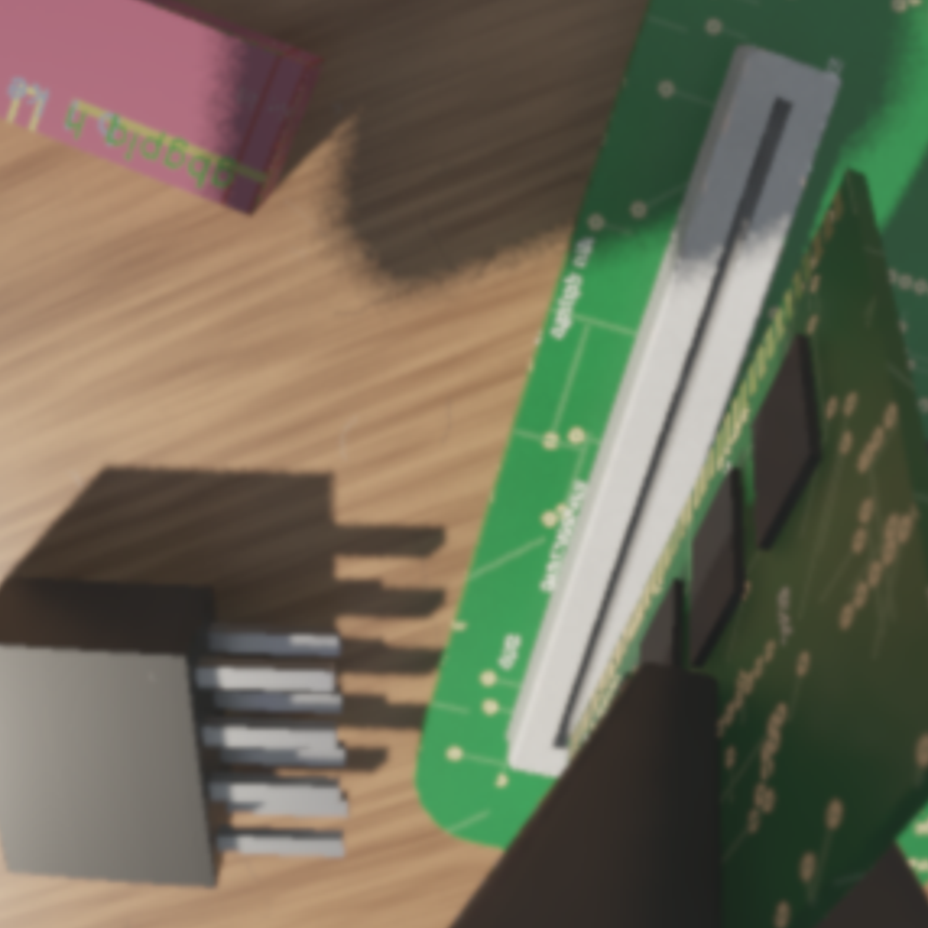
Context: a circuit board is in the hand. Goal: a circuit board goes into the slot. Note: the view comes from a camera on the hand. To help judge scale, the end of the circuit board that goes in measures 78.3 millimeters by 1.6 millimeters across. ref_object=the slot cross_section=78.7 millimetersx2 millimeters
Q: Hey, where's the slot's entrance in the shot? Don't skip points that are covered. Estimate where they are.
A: (661, 451)
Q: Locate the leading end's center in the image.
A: (687, 515)
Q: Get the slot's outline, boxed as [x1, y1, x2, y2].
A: [553, 109, 789, 742]
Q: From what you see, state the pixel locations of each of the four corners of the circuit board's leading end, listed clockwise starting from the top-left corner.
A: (838, 184), (856, 190), (585, 735), (572, 732)
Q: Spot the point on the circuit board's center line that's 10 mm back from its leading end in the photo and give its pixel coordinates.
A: (686, 593)
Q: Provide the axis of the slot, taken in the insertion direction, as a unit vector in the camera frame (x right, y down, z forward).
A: [-0.16, -0.33, 0.93]
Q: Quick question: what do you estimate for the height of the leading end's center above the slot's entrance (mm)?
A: 17.1 mm
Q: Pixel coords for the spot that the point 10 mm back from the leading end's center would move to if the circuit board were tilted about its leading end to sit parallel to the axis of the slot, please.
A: (705, 561)
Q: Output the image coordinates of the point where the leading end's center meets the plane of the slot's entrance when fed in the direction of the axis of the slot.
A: (661, 450)
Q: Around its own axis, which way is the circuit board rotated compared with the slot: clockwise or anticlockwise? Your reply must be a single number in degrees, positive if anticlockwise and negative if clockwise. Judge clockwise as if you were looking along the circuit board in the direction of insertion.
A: 1
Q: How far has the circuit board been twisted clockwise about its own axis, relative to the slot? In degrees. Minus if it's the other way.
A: -1
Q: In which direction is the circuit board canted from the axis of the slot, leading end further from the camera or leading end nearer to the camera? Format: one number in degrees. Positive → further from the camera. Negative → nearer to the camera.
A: -16
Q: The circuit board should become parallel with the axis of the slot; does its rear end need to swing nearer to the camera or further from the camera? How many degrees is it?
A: nearer, 16°
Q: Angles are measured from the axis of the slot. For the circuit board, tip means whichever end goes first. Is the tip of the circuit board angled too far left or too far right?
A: Too far right
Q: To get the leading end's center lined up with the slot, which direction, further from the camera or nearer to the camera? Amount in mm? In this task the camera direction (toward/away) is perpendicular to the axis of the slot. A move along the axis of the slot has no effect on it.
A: further, 0.1 mm
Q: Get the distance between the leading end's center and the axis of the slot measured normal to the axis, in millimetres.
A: 0.1 mm
